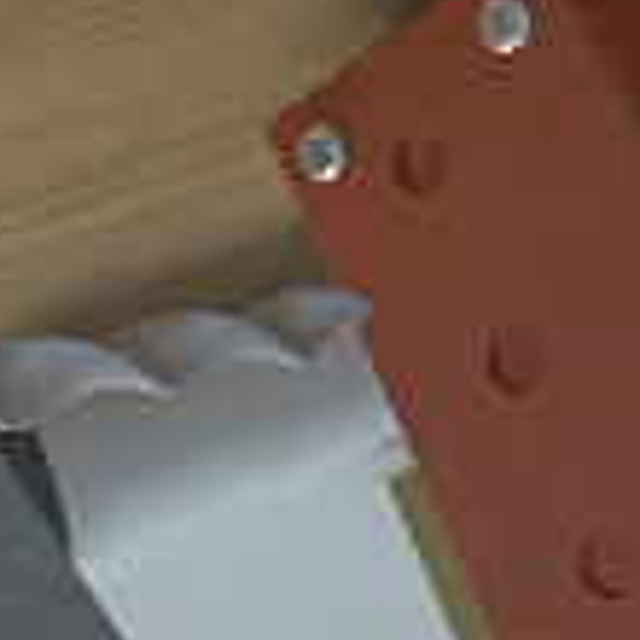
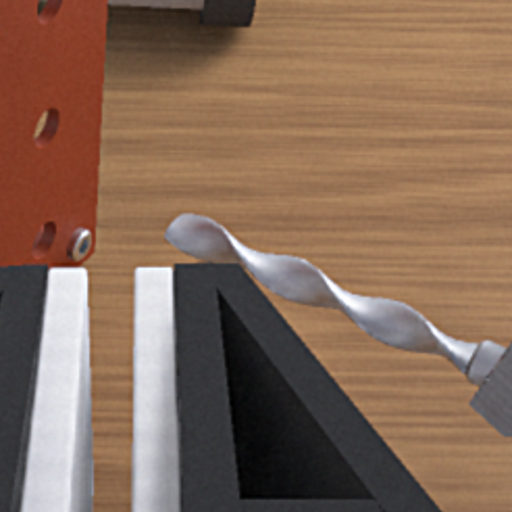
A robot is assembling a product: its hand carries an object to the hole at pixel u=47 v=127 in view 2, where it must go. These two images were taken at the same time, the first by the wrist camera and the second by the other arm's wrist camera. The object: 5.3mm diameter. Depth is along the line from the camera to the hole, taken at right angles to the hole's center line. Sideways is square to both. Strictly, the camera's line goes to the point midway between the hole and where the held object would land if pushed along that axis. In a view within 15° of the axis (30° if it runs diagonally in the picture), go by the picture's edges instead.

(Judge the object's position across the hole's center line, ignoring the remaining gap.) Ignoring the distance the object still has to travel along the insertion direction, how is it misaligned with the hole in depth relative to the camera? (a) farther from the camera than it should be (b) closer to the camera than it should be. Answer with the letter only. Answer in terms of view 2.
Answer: a

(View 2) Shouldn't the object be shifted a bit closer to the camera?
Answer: Yes

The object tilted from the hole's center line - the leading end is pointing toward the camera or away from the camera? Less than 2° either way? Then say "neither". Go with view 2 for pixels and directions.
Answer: neither
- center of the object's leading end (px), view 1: (342, 318)
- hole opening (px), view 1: (516, 361)
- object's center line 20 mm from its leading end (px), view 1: (158, 357)
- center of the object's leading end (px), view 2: (175, 226)
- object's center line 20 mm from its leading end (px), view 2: (317, 289)
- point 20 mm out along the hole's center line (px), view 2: (180, 184)
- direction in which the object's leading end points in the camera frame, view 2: [-0.81, -0.37, 0.46]
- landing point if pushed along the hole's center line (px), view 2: (48, 169)
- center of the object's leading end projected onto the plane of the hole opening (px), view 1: (474, 287)
